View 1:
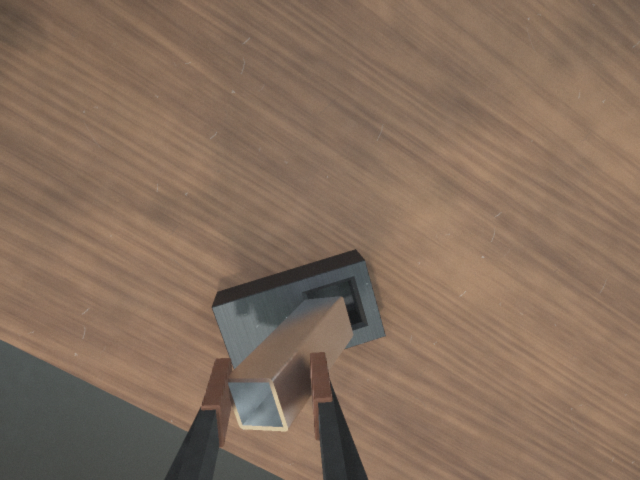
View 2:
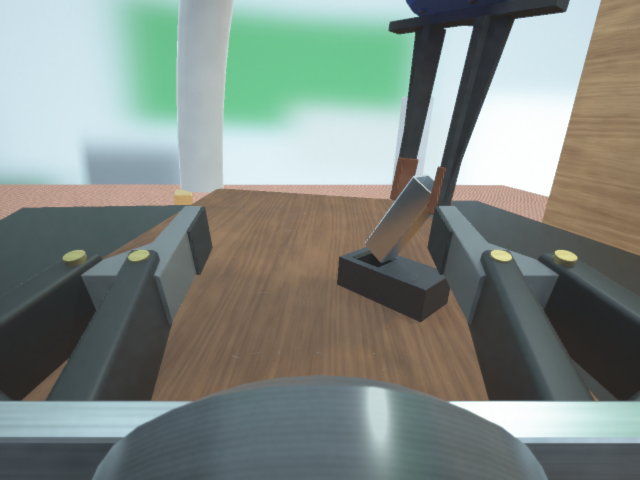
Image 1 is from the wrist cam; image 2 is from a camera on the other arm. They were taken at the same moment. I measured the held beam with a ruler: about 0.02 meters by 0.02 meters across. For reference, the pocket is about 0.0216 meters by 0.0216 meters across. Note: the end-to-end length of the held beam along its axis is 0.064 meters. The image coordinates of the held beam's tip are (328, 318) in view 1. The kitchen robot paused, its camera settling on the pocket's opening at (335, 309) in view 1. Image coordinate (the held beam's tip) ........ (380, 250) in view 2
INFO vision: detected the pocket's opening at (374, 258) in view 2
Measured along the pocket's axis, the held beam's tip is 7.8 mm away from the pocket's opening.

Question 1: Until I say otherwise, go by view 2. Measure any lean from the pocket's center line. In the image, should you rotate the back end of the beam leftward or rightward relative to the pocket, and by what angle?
Leftward, 25°
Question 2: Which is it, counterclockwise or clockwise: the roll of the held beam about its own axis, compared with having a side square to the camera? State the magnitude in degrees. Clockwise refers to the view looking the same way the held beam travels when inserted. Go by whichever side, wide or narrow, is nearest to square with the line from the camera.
Clockwise, 19°
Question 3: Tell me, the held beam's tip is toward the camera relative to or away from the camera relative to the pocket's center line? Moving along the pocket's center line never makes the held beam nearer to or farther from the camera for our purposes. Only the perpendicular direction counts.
Toward
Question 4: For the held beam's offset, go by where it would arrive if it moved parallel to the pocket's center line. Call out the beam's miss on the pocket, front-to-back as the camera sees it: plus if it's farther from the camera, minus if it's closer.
-2.4 mm
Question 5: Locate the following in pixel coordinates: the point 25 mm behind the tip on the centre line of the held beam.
(398, 226)
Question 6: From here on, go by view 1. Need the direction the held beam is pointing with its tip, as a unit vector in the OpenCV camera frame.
[0.40, -0.31, 0.86]
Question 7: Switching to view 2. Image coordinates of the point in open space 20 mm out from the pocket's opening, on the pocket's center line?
(377, 233)
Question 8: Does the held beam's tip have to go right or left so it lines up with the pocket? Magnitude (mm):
Left, 3.8 mm
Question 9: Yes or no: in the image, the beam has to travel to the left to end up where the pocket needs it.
Yes
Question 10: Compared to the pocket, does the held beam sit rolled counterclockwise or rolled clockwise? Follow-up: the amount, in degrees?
Clockwise, 1°
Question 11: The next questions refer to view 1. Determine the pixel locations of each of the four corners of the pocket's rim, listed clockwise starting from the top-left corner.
(306, 295), (351, 281), (363, 323), (319, 336)
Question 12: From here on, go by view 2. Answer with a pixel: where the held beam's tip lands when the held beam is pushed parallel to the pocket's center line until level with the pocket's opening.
(379, 259)
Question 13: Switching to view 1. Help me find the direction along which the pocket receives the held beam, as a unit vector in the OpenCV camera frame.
[-0.10, -0.19, 0.98]
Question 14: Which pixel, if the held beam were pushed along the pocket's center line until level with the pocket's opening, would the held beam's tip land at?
(326, 312)
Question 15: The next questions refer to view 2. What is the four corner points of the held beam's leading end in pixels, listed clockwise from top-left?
(363, 243), (379, 238), (396, 256), (381, 263)
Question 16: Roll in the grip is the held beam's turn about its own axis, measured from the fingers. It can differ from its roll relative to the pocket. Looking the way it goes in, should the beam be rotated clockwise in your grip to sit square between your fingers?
Yes
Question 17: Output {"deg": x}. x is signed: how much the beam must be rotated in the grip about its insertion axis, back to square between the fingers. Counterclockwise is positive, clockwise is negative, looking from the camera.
{"deg": -15}
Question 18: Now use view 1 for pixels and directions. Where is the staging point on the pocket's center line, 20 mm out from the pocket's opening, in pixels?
(341, 325)
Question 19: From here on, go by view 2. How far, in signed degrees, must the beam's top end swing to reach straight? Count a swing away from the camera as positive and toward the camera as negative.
+18°
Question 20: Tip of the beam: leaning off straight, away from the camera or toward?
Away
